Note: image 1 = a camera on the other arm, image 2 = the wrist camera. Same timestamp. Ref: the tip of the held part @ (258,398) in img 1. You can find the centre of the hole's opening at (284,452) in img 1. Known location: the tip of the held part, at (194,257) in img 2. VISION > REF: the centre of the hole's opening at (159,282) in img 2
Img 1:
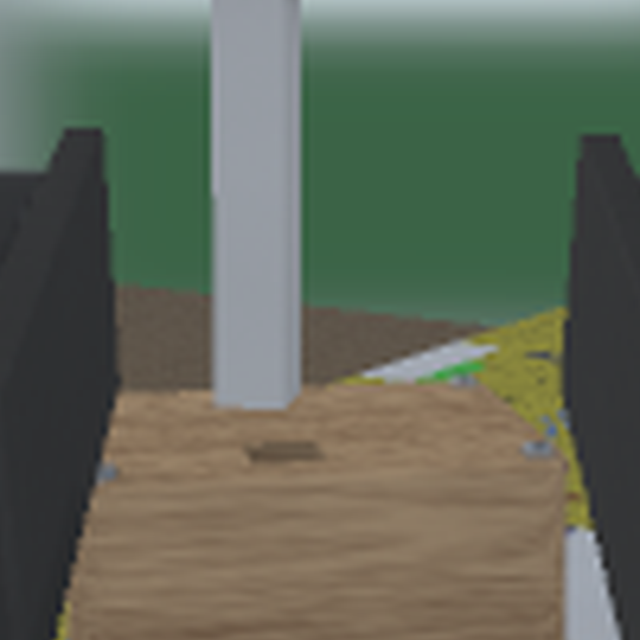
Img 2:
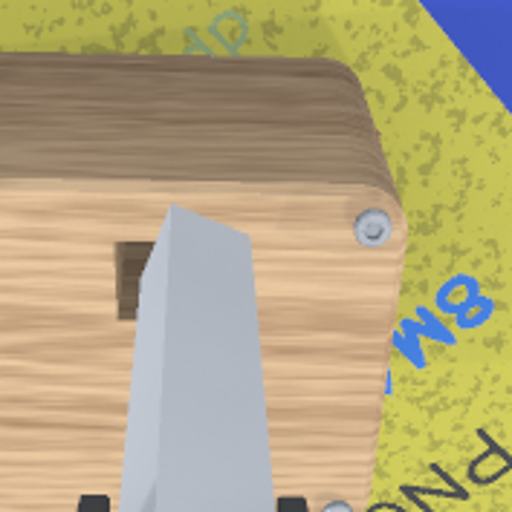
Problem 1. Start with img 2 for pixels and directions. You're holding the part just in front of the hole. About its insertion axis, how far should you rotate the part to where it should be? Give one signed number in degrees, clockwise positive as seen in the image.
-22°
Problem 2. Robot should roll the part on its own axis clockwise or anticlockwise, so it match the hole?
anticlockwise
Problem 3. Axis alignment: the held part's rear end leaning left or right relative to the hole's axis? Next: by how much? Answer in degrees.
0 degrees
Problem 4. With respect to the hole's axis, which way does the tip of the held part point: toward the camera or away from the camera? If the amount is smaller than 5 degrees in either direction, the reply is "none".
none
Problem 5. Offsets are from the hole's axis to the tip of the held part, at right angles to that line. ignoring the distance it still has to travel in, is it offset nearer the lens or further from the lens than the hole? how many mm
nearer the lens, 9.8 mm
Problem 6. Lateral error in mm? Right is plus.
4.9 mm
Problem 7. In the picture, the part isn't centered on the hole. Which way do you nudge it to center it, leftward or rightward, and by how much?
Leftward, 4.9 mm
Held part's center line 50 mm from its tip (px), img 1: (257,80)
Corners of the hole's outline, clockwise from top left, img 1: (242,444), (316,440), (327,460), (250,464)
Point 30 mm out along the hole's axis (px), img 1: (282,273)
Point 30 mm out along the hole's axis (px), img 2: (153,394)
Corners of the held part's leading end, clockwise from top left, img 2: (171,203), (250,235), (217,307), (140,278)
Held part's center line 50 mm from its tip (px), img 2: (193,468)
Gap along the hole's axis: 11.5 mm
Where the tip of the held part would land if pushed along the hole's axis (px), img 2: (195,219)
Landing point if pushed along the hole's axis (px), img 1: (259,469)
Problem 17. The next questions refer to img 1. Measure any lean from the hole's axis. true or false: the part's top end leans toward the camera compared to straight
true
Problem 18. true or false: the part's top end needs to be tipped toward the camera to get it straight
false
